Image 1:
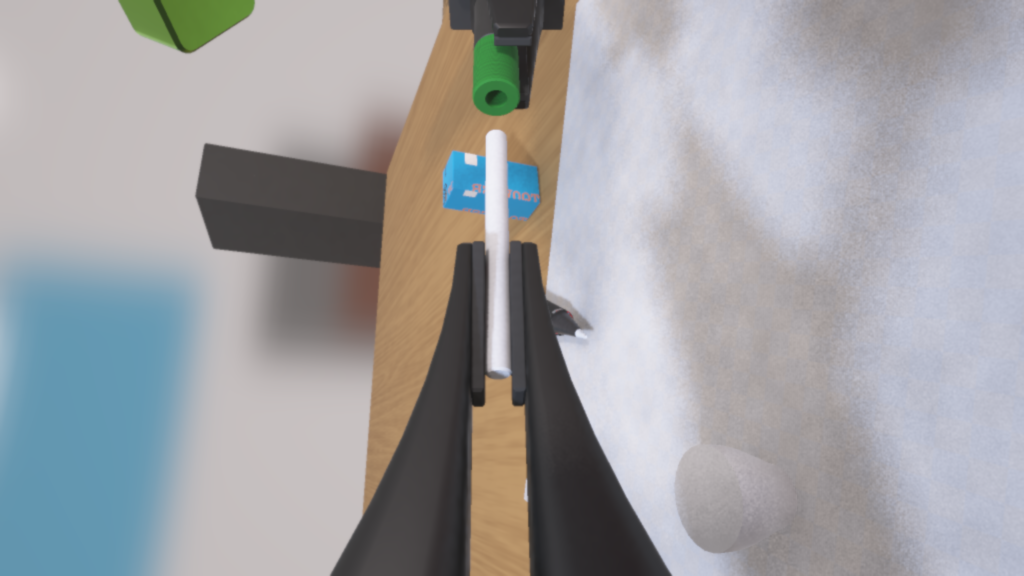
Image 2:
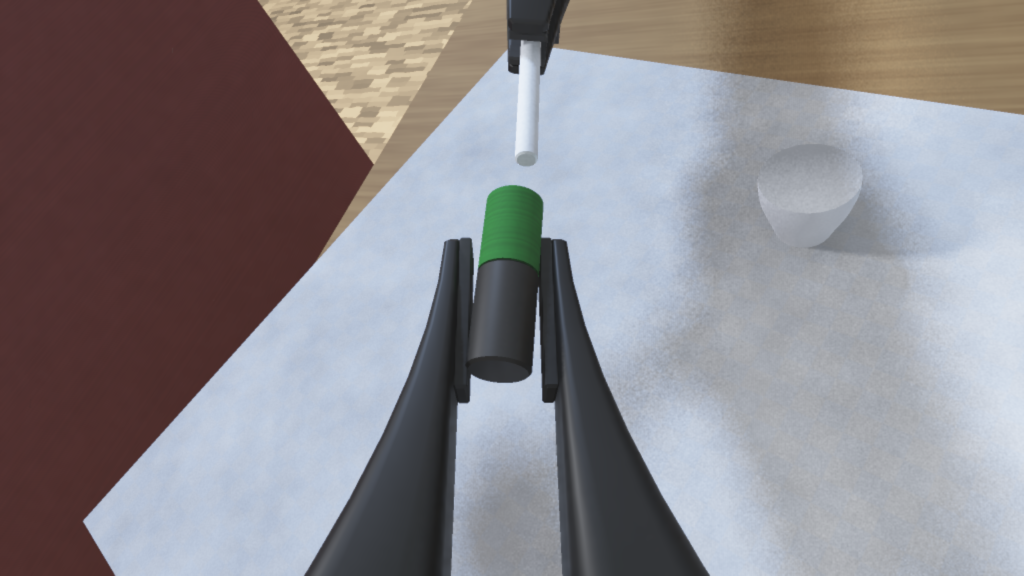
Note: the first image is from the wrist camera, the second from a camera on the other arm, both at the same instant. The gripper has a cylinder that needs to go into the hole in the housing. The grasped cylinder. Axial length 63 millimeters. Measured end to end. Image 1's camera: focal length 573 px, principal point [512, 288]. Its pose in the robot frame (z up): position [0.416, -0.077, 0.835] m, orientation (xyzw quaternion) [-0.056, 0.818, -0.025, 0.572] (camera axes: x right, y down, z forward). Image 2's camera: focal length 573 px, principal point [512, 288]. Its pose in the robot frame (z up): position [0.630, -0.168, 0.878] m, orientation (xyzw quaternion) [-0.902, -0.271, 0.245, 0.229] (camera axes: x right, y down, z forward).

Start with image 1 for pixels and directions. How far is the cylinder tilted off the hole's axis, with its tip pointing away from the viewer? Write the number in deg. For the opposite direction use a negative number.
+2
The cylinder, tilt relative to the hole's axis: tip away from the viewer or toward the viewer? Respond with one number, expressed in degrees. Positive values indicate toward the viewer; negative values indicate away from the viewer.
-2
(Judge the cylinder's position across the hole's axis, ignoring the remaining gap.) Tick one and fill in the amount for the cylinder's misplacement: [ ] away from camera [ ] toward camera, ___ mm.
Away from camera, 1.5 mm
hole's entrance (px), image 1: [496, 98]
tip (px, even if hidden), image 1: [496, 136]
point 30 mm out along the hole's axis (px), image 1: [497, 190]
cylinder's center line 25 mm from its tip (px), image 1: [496, 214]
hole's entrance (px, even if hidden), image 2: [515, 202]
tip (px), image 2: [526, 160]
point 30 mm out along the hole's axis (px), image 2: [525, 101]
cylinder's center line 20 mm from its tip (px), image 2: [528, 96]
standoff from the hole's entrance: 11.7 mm
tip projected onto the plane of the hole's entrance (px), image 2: [522, 202]
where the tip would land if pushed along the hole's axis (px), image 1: [496, 103]
